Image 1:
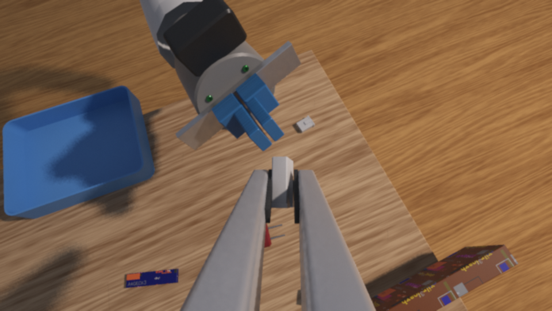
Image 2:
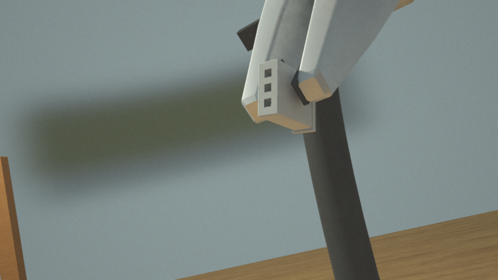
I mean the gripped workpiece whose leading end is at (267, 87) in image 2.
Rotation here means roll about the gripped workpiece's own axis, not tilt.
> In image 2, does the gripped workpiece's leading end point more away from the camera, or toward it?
toward
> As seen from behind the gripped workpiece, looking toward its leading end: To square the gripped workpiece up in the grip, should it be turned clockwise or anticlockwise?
clockwise
